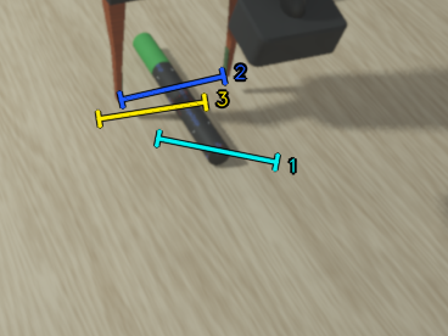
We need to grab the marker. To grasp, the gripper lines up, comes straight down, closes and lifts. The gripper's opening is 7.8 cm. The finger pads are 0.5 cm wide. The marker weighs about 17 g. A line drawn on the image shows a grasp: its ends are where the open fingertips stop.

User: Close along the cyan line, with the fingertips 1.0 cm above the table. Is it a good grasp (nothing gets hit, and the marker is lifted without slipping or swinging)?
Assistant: No
